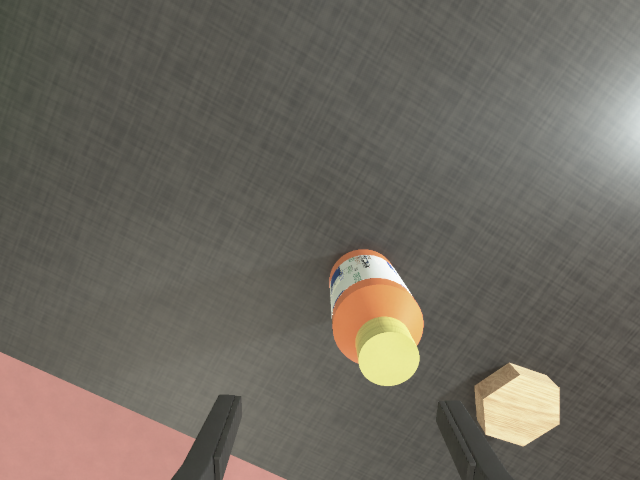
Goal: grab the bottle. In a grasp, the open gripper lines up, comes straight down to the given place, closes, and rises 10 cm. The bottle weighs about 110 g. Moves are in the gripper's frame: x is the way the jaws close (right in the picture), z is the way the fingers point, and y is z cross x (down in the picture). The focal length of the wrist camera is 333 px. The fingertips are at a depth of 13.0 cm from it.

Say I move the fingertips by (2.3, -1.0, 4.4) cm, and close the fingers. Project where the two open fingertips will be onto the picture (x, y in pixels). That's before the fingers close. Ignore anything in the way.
(307, 327) and (455, 331)

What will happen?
It's held firmly, and lifts cleanly.
